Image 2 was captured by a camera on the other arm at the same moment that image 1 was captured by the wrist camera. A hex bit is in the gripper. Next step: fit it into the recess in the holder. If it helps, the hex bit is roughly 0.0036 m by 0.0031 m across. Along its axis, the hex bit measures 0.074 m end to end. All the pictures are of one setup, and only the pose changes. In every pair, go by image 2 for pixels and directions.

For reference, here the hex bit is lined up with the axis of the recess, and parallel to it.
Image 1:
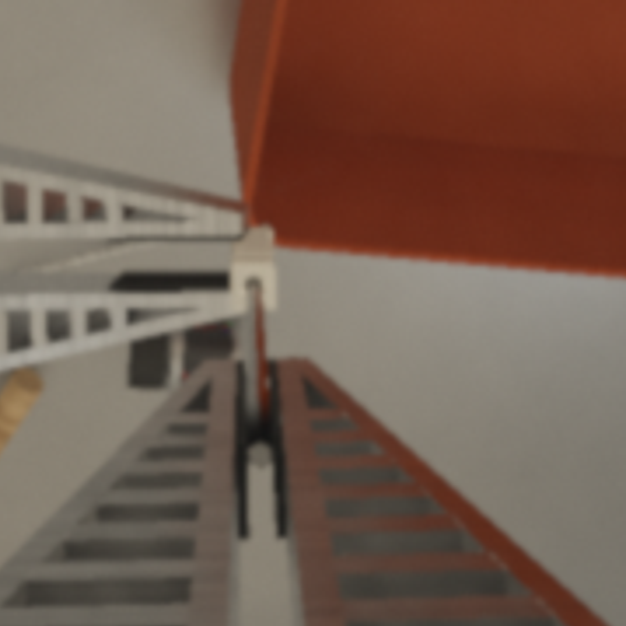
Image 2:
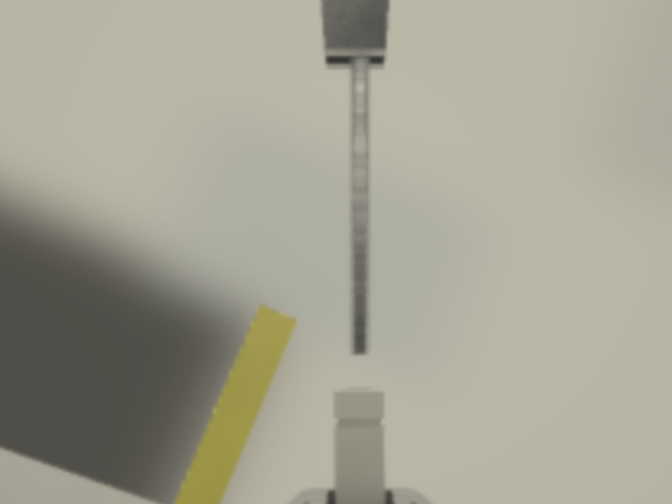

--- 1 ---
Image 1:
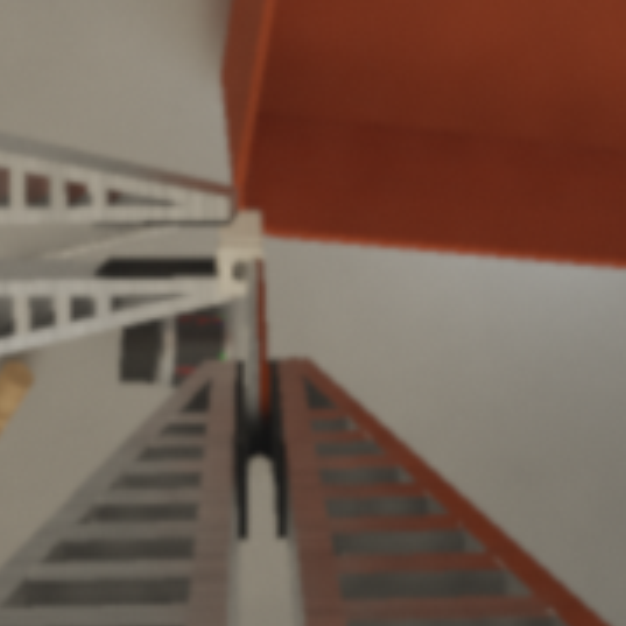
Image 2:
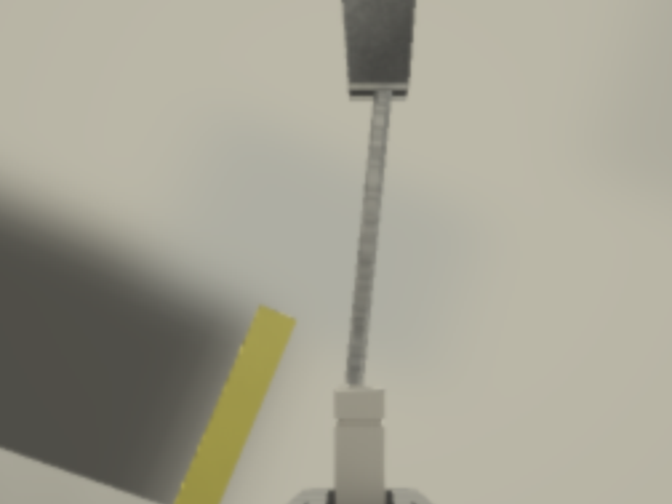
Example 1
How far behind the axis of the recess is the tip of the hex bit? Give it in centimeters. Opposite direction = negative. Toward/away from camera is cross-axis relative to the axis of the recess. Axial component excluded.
0.28

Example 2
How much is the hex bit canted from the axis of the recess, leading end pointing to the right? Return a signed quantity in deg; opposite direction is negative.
-6

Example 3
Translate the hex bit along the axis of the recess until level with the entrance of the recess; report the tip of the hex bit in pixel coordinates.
(354, 386)

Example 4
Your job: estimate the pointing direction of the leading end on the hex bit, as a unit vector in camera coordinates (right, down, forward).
[-0.10, 0.99, -0.13]

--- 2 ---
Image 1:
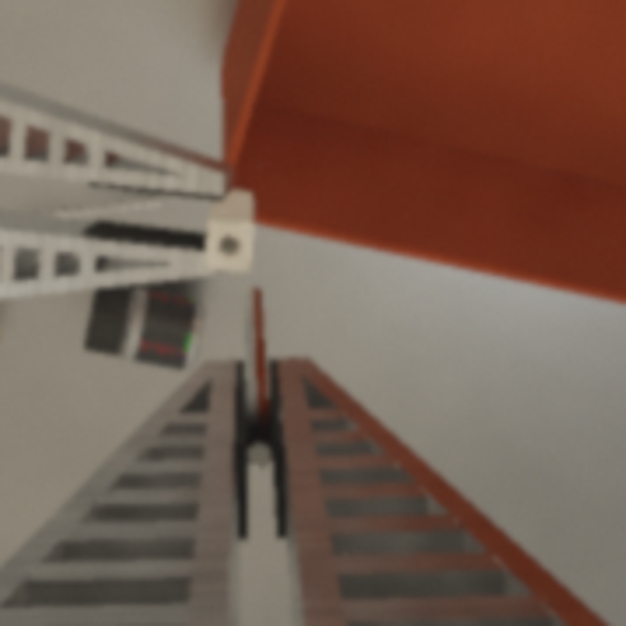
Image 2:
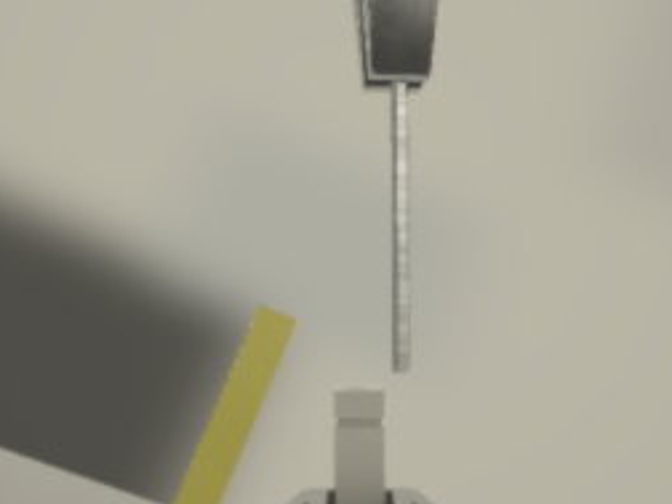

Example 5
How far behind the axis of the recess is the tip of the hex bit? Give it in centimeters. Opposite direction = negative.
0.55

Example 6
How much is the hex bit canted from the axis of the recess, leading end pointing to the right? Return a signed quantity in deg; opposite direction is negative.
0

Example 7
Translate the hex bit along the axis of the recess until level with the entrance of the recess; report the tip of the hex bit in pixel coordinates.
(401, 385)

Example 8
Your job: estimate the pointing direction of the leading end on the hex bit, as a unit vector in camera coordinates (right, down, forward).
[0.00, 0.99, -0.14]

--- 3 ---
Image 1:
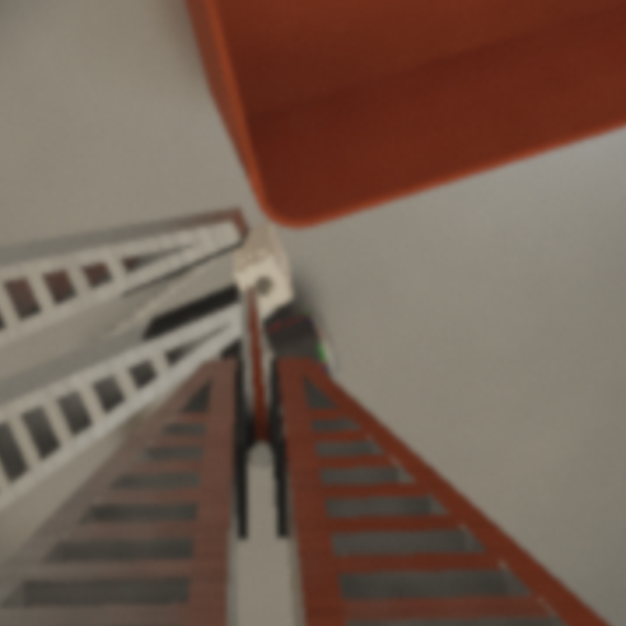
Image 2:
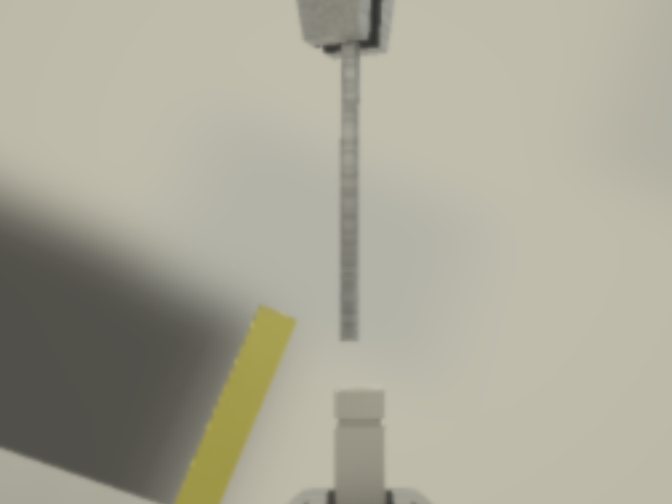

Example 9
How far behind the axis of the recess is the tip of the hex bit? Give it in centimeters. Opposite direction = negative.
-0.22

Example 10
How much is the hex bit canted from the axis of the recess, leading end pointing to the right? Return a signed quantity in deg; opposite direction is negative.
0

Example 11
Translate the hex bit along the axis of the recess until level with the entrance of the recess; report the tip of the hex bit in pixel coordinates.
(349, 388)

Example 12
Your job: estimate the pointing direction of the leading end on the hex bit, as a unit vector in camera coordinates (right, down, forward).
[0.00, 0.99, -0.15]

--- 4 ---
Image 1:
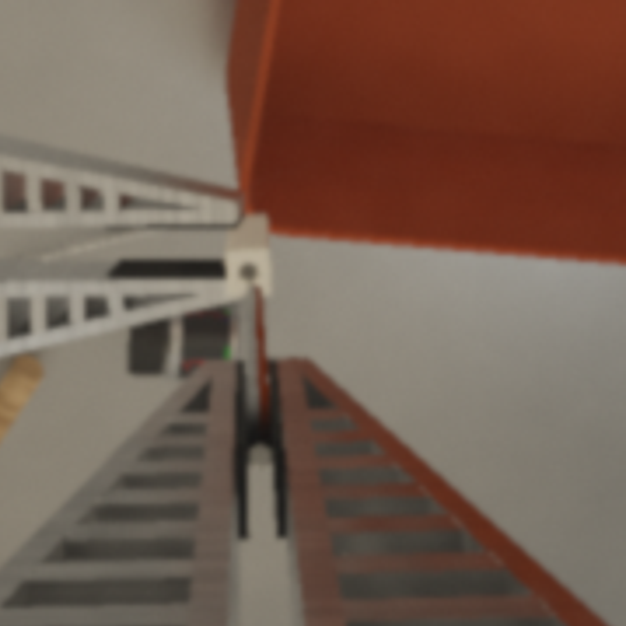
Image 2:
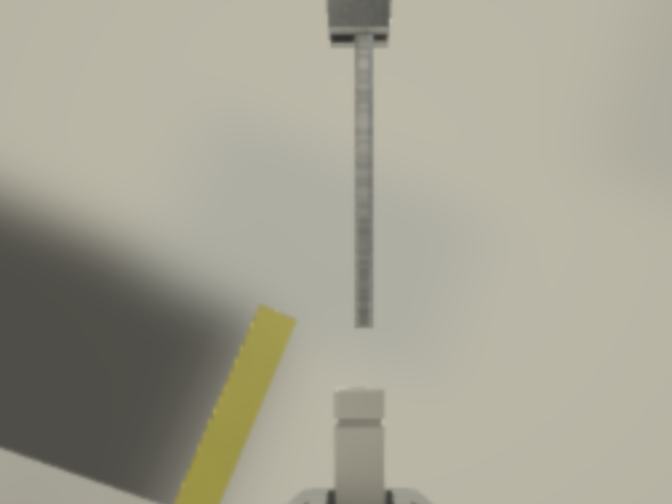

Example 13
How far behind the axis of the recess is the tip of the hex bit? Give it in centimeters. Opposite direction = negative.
0.09

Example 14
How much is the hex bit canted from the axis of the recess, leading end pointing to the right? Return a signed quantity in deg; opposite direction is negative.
0

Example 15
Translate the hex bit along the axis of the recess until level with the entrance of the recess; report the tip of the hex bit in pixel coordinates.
(364, 387)

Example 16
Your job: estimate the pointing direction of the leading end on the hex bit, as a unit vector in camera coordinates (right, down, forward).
[0.00, 0.99, -0.14]

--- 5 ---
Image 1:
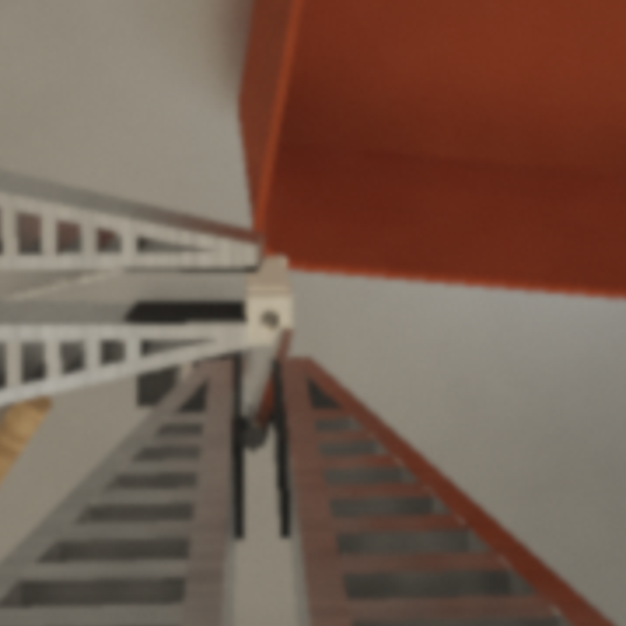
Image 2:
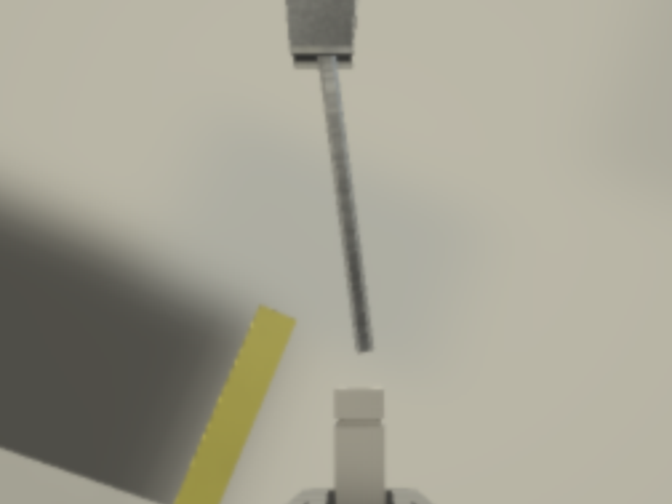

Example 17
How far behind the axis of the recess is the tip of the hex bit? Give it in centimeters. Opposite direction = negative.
0.27

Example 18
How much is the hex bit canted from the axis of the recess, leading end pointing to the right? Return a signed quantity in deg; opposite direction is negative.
7

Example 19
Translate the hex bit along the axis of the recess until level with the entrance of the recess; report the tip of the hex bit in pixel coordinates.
(365, 386)

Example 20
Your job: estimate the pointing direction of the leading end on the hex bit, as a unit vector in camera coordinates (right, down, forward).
[0.13, 0.99, -0.05]
